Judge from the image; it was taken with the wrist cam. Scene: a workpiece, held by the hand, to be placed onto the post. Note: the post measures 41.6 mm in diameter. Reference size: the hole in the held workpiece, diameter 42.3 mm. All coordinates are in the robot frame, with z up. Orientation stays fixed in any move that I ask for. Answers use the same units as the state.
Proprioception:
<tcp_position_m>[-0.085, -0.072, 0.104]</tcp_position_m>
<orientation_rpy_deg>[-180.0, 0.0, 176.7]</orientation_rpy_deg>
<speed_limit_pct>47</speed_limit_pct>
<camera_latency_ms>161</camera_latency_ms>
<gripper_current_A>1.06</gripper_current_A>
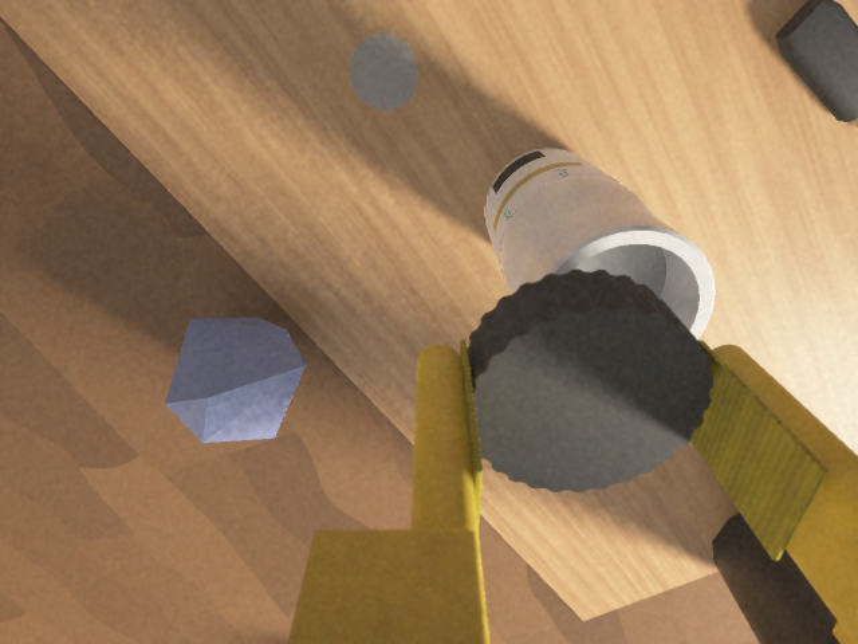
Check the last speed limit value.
47%
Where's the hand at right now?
[-0.085, -0.072, 0.104]
